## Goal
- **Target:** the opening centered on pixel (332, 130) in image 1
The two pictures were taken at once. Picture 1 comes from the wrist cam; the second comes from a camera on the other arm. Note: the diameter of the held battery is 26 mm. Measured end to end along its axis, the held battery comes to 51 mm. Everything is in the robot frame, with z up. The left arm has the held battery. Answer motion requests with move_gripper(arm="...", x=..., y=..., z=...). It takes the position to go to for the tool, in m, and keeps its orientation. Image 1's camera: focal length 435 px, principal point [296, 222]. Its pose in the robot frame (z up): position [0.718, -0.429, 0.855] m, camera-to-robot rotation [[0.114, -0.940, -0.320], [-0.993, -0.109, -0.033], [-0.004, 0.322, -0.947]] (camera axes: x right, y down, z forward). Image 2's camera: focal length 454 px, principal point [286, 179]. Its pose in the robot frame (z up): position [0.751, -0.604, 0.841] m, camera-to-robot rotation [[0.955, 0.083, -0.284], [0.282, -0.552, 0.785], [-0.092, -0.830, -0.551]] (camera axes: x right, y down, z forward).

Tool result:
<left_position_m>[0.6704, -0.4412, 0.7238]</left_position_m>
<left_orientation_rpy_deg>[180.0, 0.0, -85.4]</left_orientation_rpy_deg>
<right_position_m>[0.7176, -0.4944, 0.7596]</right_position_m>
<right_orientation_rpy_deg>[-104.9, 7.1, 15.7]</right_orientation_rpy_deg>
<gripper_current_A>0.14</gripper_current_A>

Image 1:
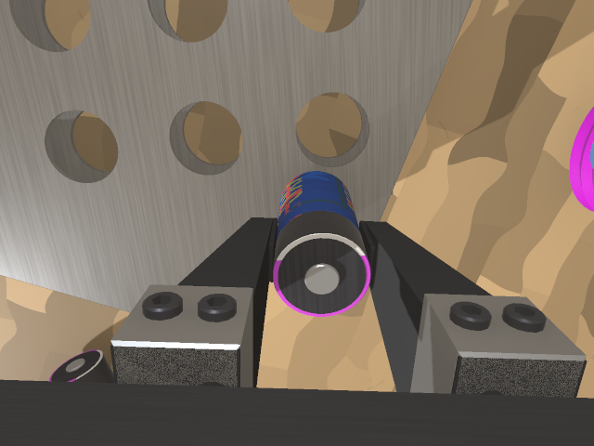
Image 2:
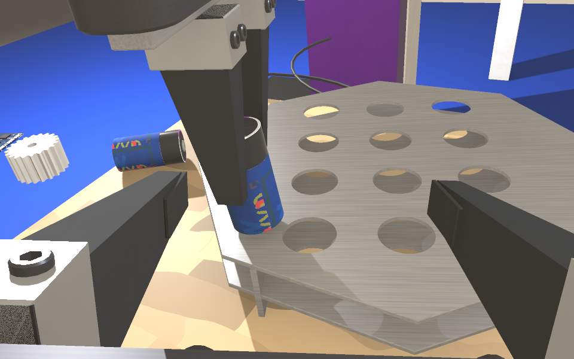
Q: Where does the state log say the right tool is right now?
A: [0.7176, -0.4944, 0.7596]
